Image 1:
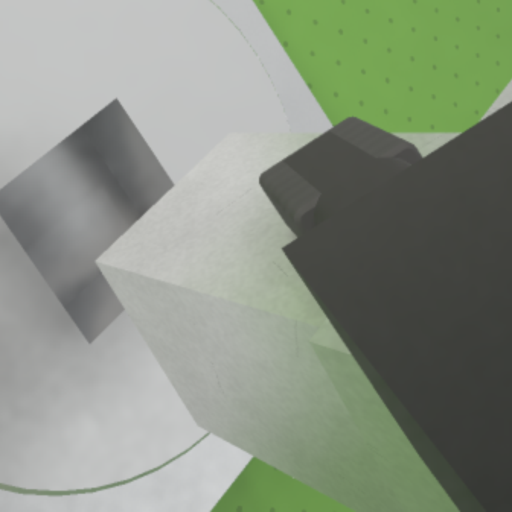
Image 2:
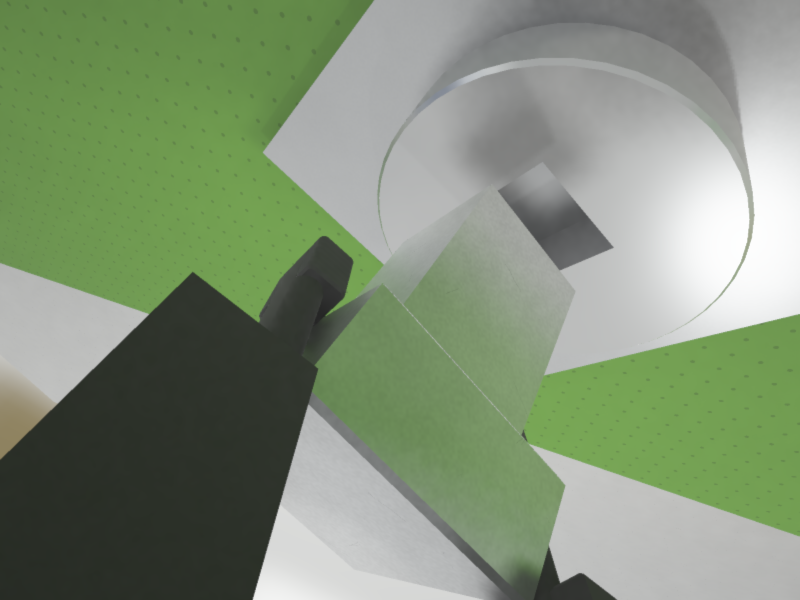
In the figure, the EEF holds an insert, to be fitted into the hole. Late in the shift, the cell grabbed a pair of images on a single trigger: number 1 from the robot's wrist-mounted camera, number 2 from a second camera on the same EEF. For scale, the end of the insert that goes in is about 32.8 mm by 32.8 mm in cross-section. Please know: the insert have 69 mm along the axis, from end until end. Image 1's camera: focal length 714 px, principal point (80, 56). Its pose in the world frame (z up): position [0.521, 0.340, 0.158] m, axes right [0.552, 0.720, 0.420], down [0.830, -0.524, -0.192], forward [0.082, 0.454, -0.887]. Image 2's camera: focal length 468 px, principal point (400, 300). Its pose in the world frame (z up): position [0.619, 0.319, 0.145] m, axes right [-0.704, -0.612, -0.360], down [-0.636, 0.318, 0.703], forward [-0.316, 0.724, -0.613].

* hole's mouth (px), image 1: (103, 215)
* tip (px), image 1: (214, 273)
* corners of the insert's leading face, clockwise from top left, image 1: (94, 261), (229, 132), (313, 284), (197, 425)
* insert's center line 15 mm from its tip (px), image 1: (283, 291)
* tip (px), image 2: (483, 265)
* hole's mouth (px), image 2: (530, 232)
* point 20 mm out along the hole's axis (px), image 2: (516, 277)
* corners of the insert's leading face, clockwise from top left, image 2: (403, 242), (492, 183), (575, 291), (476, 327)
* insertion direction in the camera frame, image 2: [0.36, -0.70, 0.61]
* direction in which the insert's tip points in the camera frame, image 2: [0.47, -0.62, 0.63]
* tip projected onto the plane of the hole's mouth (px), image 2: (506, 205)
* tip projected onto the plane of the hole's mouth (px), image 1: (135, 263)
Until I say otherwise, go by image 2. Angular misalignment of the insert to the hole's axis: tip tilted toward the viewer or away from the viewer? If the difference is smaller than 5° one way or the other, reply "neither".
neither
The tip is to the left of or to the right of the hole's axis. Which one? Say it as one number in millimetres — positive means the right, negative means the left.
-9
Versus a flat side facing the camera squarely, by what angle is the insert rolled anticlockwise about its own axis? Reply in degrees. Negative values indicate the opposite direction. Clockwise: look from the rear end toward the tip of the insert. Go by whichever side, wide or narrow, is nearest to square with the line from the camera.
-25.4
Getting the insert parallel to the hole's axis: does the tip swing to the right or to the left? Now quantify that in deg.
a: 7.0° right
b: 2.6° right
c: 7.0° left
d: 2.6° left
c
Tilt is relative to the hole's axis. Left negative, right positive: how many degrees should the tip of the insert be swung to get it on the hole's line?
-7.0°
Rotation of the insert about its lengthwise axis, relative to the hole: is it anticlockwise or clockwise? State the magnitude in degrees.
0.3° anticlockwise
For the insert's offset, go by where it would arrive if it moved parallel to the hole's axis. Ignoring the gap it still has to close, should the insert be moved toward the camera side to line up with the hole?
No
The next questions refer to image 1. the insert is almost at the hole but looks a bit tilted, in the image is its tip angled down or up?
its tip is angled up.
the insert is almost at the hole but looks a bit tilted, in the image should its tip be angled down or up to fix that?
its tip should be angled down.
